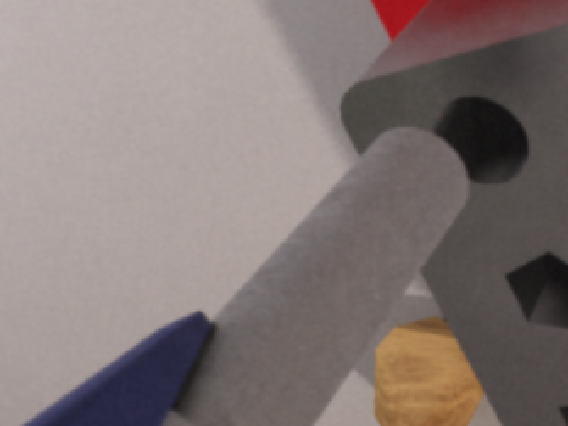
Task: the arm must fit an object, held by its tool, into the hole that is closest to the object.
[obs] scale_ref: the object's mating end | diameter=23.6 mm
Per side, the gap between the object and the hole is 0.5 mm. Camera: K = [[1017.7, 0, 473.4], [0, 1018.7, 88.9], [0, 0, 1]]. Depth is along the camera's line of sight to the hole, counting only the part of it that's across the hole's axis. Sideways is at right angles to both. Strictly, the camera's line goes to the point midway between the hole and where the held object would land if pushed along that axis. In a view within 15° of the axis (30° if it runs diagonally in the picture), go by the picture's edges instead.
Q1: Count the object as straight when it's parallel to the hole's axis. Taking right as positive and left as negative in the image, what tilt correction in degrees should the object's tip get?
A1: -2°
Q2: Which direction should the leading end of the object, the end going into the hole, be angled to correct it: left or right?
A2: left
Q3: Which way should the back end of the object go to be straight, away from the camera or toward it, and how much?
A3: Away from the camera, 2 degrees.
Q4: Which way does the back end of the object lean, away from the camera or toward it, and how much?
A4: Toward the camera, 2 degrees.
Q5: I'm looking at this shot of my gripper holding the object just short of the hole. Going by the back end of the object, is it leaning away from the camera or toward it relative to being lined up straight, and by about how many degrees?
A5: Toward the camera, 2°
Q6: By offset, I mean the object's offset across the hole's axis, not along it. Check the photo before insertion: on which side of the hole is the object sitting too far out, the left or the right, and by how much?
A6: The left, 7.4 mm
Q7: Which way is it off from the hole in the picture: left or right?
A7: Left
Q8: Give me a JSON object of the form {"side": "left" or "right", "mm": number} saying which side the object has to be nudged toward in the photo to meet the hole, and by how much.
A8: {"side": "right", "mm": 7.4}
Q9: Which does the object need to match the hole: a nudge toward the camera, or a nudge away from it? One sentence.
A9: It needs a nudge away from the camera.
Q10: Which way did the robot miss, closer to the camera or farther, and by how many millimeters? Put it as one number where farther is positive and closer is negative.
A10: -5.0 mm
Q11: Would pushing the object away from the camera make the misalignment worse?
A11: No
